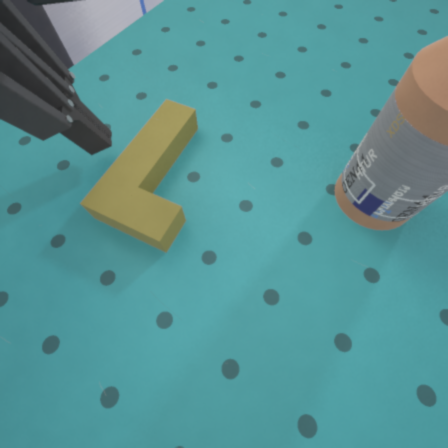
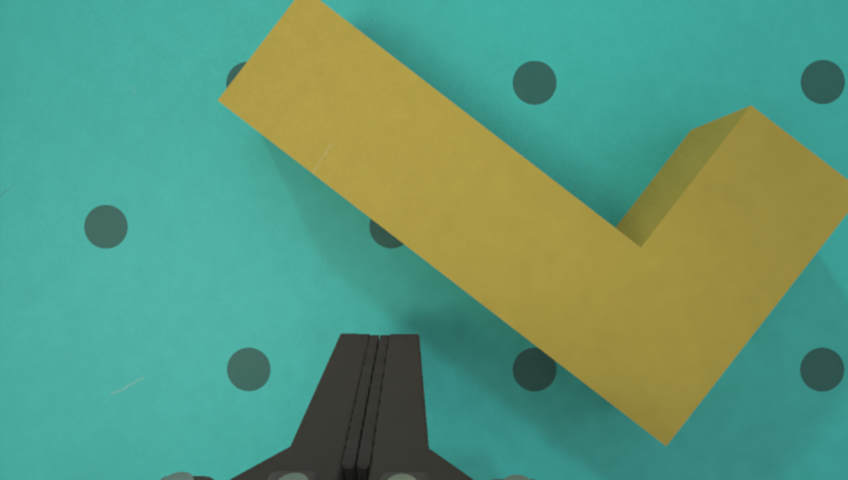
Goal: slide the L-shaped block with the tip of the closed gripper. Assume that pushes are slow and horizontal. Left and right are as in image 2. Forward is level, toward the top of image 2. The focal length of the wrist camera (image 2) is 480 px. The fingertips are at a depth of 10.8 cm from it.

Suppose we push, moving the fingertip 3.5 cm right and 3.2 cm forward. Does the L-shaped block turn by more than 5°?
No.
